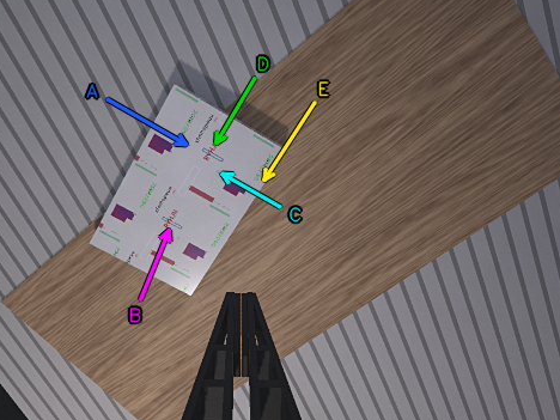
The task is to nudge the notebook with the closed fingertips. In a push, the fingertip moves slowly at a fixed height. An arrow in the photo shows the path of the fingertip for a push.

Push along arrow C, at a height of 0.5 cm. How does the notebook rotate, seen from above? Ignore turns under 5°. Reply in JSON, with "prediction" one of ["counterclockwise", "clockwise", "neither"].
{"prediction": "counterclockwise"}

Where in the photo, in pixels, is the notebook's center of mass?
(184, 195)

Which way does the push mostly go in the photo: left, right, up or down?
left

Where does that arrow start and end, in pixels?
From (280, 206) to (222, 173)
